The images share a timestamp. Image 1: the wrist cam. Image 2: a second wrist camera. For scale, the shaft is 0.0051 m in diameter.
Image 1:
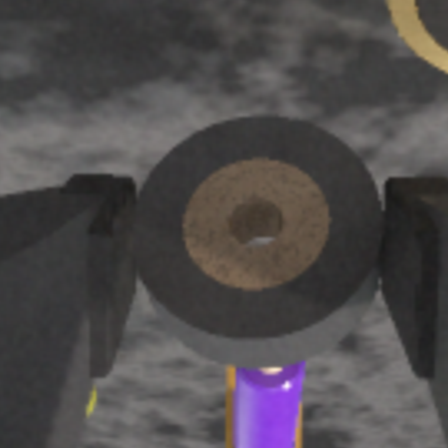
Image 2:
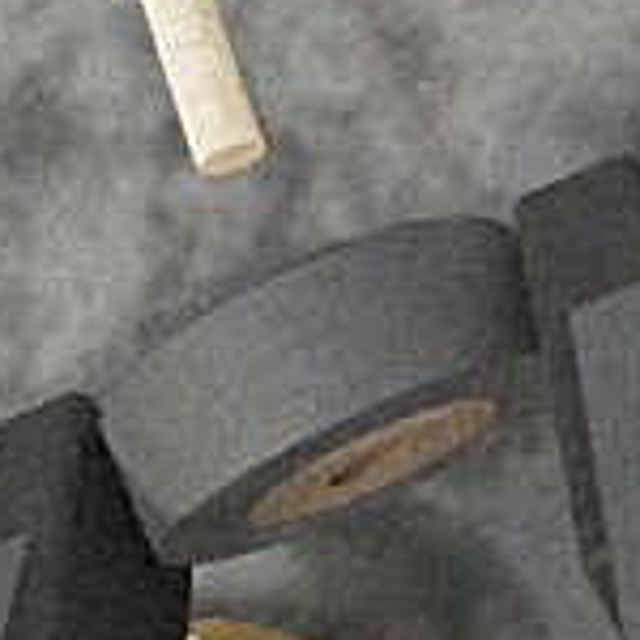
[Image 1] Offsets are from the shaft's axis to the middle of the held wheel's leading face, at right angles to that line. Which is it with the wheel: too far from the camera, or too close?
Too close to the camera, 1.5 mm.
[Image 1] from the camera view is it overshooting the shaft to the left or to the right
to the left
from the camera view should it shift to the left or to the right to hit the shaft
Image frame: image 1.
to the right
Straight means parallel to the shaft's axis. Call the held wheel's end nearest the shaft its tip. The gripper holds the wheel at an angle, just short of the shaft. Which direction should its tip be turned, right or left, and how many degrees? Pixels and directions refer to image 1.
Left, 6 degrees
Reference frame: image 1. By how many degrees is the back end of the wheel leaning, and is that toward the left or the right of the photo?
6°, toward the left.
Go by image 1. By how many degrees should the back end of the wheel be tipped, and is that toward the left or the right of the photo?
6°, toward the right.
